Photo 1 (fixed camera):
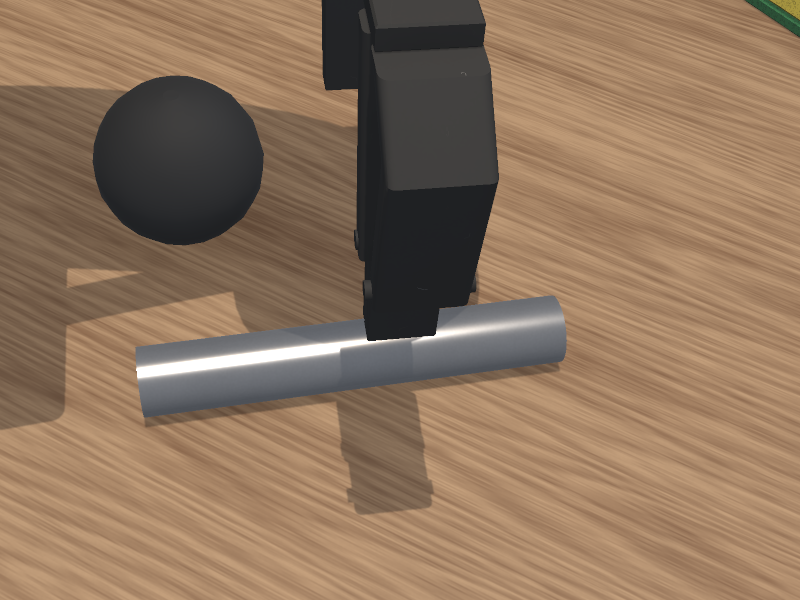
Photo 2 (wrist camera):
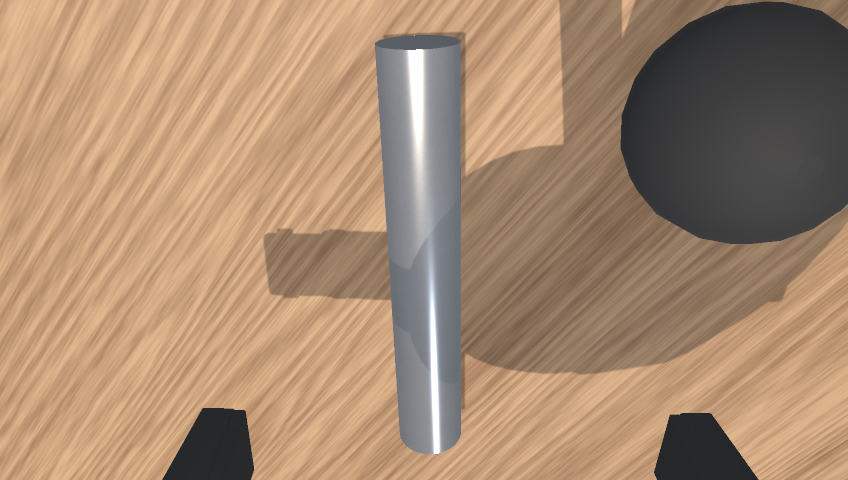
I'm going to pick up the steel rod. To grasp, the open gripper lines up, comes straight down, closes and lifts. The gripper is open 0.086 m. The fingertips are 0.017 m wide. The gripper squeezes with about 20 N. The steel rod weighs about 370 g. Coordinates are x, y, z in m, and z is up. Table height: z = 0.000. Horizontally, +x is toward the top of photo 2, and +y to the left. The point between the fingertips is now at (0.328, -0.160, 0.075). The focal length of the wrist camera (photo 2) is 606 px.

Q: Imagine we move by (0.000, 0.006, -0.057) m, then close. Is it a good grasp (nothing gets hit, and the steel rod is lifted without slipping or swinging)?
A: No

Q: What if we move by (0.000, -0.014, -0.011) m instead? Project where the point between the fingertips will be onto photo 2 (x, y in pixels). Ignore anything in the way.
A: (517, 402)

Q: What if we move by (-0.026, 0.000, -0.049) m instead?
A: (445, 380)

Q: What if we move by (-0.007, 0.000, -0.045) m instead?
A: (447, 339)
